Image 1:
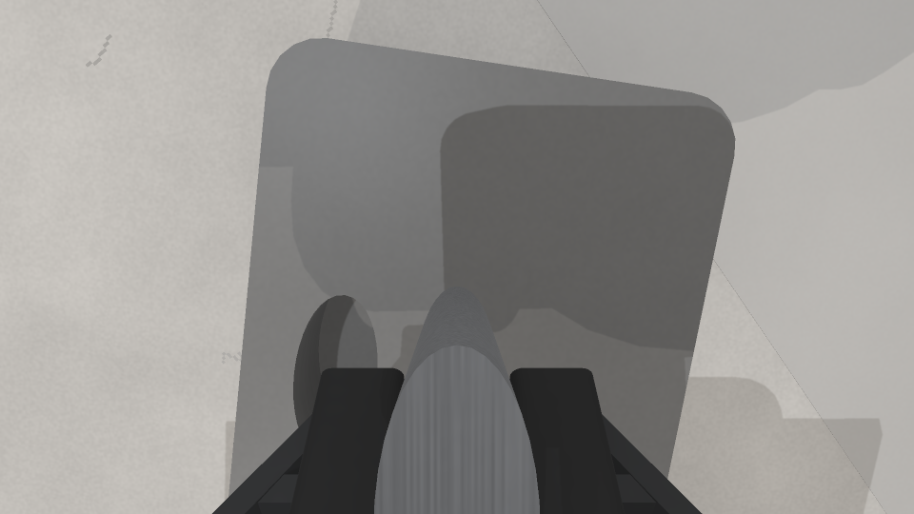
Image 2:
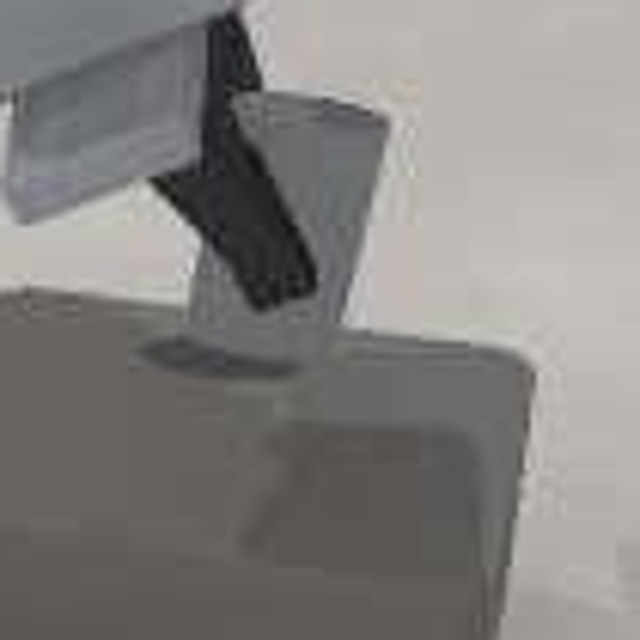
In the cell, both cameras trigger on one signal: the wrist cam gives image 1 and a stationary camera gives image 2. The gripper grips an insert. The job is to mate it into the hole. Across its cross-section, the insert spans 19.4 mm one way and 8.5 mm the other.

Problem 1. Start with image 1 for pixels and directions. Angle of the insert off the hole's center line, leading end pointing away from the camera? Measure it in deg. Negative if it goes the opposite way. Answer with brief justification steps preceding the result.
If it were straight, the insert would be seen about 20° from end-on
It's seen about 13° from end-on
Its tail end leans 20 - 13 = 7° nearer to the camera, so its leading end points further from the camera
Final answer: 7
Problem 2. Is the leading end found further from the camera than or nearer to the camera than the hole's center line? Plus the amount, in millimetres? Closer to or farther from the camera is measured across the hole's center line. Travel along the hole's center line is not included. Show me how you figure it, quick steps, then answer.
Image 1: leading end at [456, 380], hole at [335, 378]
Image 2: leading end at [258, 339], hole at [221, 358]
Let g be the gap along the axis, d the offset away from image 1's camera, and s the offset to the right in image 1
s ≈ 13.3 mm
In image 1 it looks -4.9 mm out along the axis: 0.37 g + 0.91 d - 0.2 s = -4.9
In image 2 it looks 2.7 mm out along the axis: 0.84 g + 0.13 d - 0.53 s = 2.7
Solving: g = 12.8 mm, d = -7.7 mm
Final answer: nearer, 7.7 mm
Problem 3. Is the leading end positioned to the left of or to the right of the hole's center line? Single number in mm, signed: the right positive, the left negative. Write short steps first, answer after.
Leading end at [456, 380], hole at [335, 378]
Gap along the axis ≈ 13.0 mm
Pushed straight in, it lands at [455, 343]
Its miss has a component of 108.3 px to the right
Scale that way ≈ 8.14 px/mm
Offset = 108.3 / 8.14 = 13.3 mm
Final answer: 13.3
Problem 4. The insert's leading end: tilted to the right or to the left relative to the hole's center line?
right
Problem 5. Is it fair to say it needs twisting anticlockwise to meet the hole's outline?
No
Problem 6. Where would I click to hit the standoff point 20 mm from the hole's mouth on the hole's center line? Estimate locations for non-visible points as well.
[298, 452]
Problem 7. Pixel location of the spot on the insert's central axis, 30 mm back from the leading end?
[456, 506]
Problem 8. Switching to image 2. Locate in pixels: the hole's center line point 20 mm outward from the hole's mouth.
[230, 230]
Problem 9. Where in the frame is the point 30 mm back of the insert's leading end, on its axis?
[305, 135]
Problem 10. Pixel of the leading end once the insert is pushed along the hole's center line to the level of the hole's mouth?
[251, 423]
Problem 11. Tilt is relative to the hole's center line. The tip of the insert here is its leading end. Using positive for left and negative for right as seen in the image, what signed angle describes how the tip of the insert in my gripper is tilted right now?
7°
